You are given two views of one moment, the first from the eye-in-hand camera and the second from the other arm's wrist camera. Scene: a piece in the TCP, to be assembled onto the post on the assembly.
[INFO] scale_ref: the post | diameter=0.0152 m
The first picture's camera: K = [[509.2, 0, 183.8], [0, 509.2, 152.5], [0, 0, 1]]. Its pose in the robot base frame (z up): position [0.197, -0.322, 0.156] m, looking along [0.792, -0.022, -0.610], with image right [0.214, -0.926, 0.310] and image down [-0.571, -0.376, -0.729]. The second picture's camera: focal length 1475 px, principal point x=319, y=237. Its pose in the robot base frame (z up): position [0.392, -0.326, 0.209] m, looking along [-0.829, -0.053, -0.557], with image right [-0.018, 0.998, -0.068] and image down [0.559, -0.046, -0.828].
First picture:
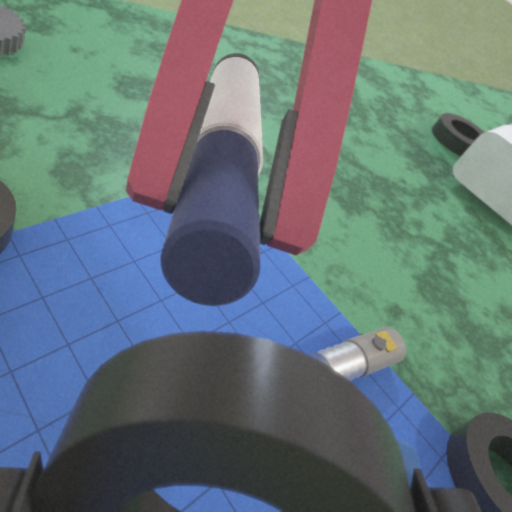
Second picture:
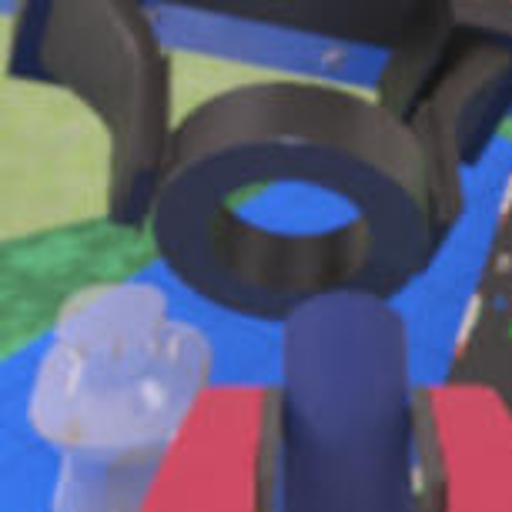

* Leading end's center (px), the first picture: x=228, y=463
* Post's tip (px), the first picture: x=209, y=268
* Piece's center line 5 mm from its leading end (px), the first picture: x=223, y=506
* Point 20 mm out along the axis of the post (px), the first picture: x=195, y=368
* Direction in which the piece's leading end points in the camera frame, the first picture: [0.19, -0.36, 0.92]
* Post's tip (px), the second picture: x=345, y=325
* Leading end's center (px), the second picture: x=288, y=239
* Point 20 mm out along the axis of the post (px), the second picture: x=343, y=203
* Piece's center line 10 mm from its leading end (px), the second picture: x=294, y=186
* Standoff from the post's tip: 22.2 mm
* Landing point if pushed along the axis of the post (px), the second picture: x=286, y=371
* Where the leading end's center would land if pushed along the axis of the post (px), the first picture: x=234, y=332
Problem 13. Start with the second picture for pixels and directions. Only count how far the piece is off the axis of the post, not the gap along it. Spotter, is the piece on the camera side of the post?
No
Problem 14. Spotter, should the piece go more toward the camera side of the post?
Yes
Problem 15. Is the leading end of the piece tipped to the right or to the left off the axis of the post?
Left
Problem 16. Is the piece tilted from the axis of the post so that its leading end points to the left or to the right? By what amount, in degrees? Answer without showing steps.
Left, 3°
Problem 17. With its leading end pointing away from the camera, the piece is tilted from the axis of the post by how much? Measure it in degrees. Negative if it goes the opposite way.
-1
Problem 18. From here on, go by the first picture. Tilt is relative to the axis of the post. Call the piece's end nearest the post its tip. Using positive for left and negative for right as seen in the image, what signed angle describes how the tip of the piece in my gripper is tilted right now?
-4°
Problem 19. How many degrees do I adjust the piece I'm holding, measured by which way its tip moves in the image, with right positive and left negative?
-4°
